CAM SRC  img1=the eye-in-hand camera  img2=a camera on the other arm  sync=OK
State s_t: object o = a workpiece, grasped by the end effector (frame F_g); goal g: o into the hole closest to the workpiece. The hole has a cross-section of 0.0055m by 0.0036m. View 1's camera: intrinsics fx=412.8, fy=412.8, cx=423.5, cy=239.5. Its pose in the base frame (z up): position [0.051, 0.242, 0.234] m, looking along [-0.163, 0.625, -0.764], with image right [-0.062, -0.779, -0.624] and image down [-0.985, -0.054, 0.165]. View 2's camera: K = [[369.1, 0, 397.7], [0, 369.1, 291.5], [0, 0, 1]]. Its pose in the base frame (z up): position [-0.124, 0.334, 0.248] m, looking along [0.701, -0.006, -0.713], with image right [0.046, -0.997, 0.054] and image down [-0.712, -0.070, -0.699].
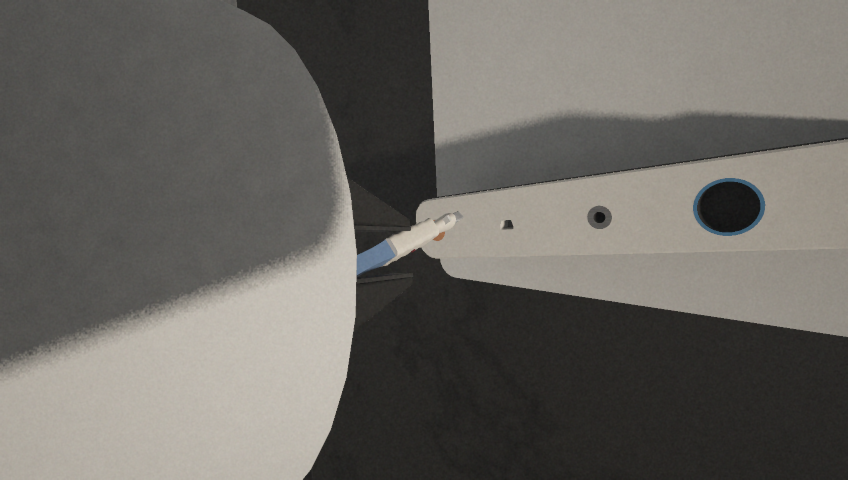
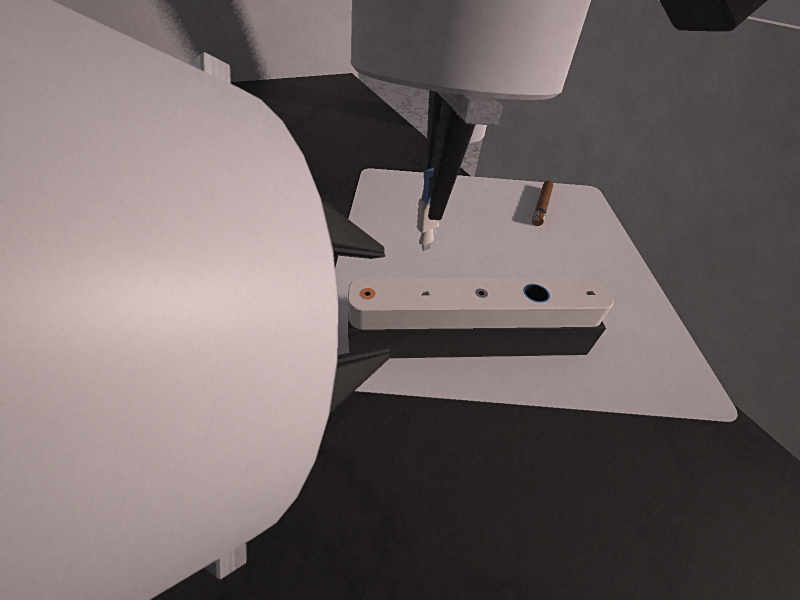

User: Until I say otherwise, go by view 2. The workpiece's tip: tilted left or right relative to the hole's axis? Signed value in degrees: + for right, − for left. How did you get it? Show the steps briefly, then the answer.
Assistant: Tip at x=425, y=248
30 mm back along its center line: x=429, y=206
If it were straight, that would be at x=432, y=200
The difference has a component of 1.5 px left
At about 2.06 px/mm, that's 1.5 / 2.06 = 0.7 mm
Its rear end leans asin(0.7 / 30) = 1° that way, so its tip points right
So: 1
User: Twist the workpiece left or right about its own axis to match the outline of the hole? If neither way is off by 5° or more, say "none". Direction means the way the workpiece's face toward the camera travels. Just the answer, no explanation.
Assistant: Left
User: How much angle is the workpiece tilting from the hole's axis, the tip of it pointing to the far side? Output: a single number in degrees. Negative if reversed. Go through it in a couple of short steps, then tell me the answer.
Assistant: If it were straight, the workpiece would be seen about 52° from end-on
It's seen about 42° from end-on
Its rear end leans 52 - 42 = 10° to the near side, so its tip points to the far side
So: 10
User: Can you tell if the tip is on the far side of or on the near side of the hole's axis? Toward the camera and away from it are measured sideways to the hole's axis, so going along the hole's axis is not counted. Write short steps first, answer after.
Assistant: View 2: tip at x=425, y=248, hole at x=425, y=293
View 1: tip at x=457, y=216, hole at x=506, y=224
Let g be the gap along the axis, d the offset away from view 2's camera, and s the offset to the right in view 2
s ≈ -3.5 mm
In view 2 it looks 24.6 mm out along the axis: 0.7 g + 0.71 d + 0.01 s = 24.6
In view 1 it looks -7.1 mm across the axis (down is positive): -0.93 d + 0.38 s = -7.1
Solving: g = 28.9 mm, d = 6.2 mm
So: Far side
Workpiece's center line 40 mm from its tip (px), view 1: x=368, y=260
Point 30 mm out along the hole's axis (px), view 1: x=463, y=237
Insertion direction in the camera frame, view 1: [0.62, -0.17, 0.76]
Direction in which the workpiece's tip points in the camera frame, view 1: [0.64, -0.33, 0.70]
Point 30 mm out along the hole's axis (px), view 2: x=431, y=254
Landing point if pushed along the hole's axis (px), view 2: x=420, y=285
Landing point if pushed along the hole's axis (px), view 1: x=499, y=207
